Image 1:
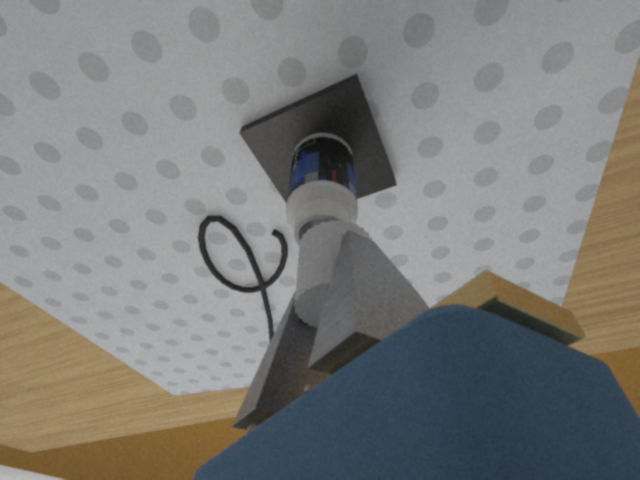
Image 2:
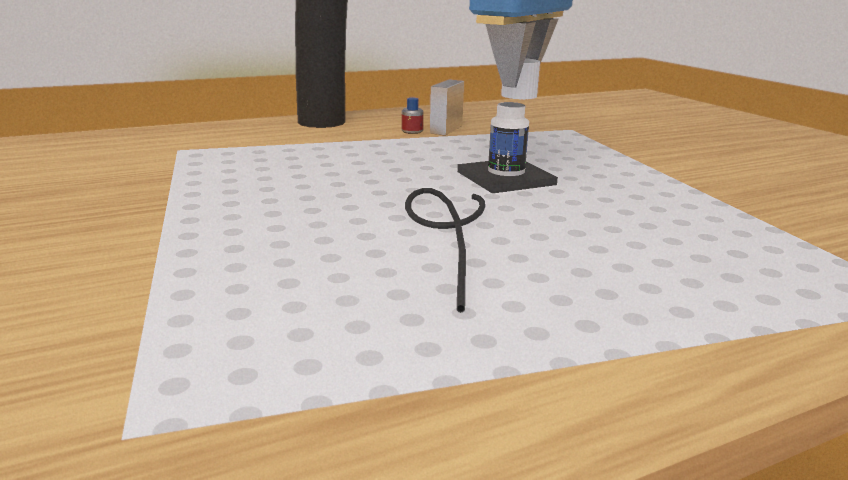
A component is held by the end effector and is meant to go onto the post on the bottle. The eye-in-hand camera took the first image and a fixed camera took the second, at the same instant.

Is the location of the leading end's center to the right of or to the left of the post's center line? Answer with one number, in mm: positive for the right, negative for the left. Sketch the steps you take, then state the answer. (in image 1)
Leading end at (336, 247), post at (321, 235)
Gap along the axis ≈ 7.7 mm
Pushed straight on, it lands at (335, 235)
Its miss has a component of 14.3 px to the right
Scale that way ≈ 2.31 px/mm
Offset = 14.3 / 2.31 = 6.2 mm
Answer: 6.2
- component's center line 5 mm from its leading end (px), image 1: (336, 256)
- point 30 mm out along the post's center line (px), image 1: (320, 291)
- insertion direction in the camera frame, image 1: [0.01, -0.71, 0.71]
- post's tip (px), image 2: (511, 104)
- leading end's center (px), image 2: (519, 95)
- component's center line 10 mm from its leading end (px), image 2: (520, 84)
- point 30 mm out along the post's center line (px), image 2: (514, 69)
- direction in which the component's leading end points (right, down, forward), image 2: [-0.02, 0.92, 0.39]
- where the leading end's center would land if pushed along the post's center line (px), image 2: (518, 104)
